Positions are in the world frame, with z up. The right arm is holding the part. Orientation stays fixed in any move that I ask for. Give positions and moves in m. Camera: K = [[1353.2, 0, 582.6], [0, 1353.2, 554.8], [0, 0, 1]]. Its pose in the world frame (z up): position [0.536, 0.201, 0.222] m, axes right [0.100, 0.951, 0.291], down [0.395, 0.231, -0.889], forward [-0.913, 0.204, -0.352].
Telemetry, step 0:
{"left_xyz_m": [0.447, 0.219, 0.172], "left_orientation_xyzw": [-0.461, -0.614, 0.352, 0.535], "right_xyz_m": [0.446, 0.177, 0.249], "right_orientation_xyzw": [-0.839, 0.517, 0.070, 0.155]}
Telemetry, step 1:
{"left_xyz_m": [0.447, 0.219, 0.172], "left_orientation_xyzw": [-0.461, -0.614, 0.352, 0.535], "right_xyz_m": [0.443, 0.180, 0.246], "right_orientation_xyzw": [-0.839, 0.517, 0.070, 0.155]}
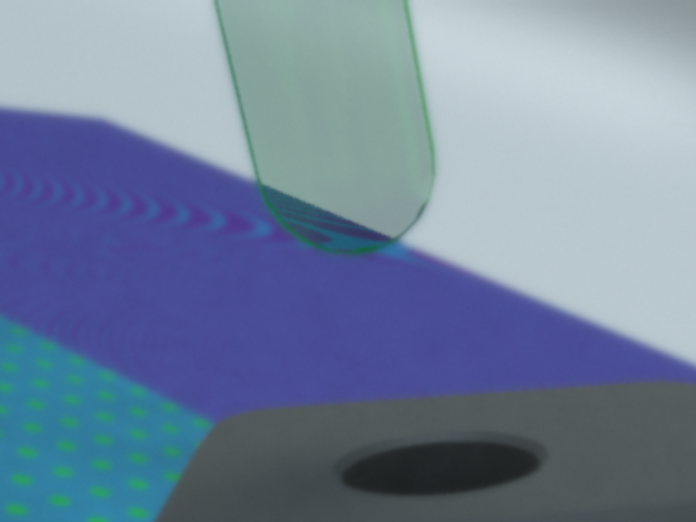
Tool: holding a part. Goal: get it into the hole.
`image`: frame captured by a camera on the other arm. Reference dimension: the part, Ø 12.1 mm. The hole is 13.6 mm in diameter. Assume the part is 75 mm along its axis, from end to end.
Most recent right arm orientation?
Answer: [-0.839, 0.517, 0.070, 0.155]
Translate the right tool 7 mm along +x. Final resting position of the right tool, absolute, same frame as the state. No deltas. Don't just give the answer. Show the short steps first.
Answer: Now at [0.443, 0.180, 0.246]
Move by [0.007, 0.000, 0.000]
x: 0.443 + 0.007 = 0.450
y: 0.180 + 0.000 = 0.180
z: 0.246 + 0.000 = 0.246
Answer: [0.450, 0.180, 0.246]
